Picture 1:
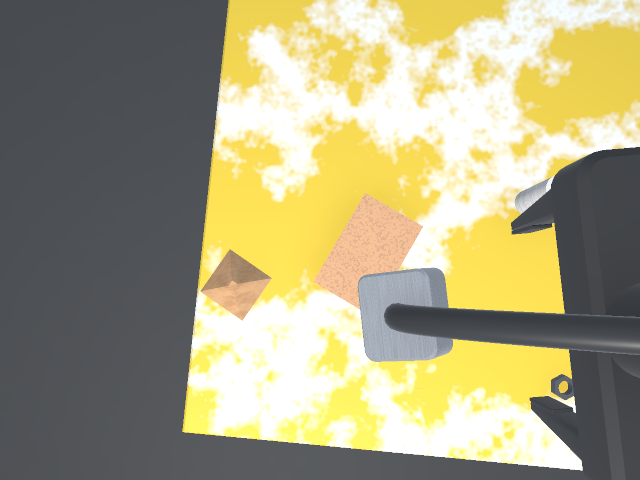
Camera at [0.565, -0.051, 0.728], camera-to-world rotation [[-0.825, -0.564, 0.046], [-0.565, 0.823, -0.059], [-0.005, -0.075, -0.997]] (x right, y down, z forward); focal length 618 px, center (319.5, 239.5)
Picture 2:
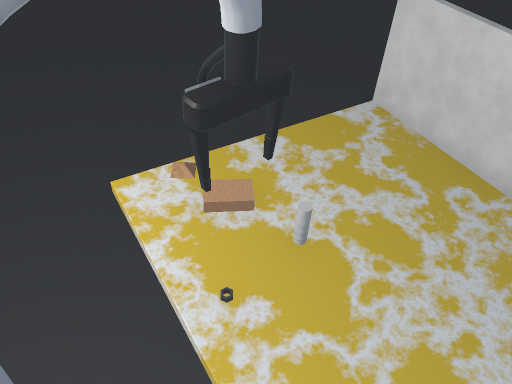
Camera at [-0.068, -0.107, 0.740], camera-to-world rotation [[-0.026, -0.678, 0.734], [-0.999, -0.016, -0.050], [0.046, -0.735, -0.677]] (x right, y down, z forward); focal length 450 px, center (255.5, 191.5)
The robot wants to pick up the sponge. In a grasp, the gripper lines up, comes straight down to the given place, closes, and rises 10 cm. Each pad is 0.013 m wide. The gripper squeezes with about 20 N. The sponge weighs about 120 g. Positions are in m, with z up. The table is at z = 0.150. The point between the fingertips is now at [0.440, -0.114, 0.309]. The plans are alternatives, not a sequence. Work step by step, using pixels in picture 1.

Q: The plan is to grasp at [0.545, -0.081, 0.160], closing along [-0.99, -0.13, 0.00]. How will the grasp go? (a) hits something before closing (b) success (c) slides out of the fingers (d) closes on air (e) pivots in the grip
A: Open fingertips: [306, 244] and [412, 298]
Their height above the table: 0.010 m
Way in: clear.
The fingers overlap it by 0.016 m from their tips.
Width at the pads: 0.060 m
Once gripped, the pads press on it head-on.
Weight: about 120 g
Center of mass: [367, 254], 0.017 m horizontally from the middle of where it's gripped
The pads can hold that.
Answer: b

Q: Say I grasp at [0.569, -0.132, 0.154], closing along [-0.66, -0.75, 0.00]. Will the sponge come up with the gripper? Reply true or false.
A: Open fingertips: [311, 226] and [424, 197]
Their height above the table: 0.004 m
Way in: clear.
The fingers overlap it by 0.022 m from their tips.
They meet a corner or a slope.
That's too steep for friction to hold.
Answer: false

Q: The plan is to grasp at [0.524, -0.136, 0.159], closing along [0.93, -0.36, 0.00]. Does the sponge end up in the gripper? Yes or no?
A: Open fingertips: [378, 187] and [445, 284]
Their height above the table: 0.009 m
Way in: clear.
The fingers overlap it by 0.017 m from their tips.
They meet a corner or a slope.
That's too steep for friction to hold.
Answer: No

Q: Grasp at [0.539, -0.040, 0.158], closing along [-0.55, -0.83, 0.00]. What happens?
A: Open fingertips: [284, 334] and [394, 290]
Their height above the table: 0.008 m
Way in: clear.
The fingers overlap it by 0.018 m from their tips.
They meet a corner or a slope.
That's too steep for friction to hold.
Answer: It slips out as the fingers close.

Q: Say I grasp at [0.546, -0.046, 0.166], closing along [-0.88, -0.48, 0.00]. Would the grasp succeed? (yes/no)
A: Open fingertips: [278, 296] and [397, 309]
Their height above the table: 0.016 m
Way in: clear.
The fingers overlap it by 0.010 m from their tips.
They meet a corner or a slope.
That's too steep for friction to hold.
Answer: no
